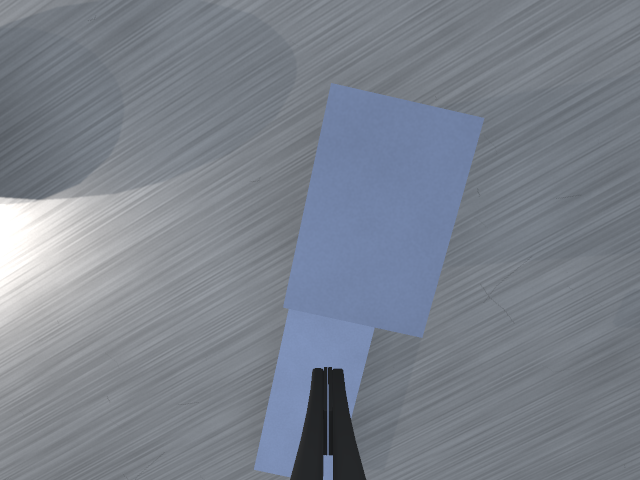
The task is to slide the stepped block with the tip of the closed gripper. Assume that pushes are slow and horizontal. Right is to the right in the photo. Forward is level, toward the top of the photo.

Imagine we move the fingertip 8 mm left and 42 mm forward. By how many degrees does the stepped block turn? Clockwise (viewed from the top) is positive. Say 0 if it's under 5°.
10
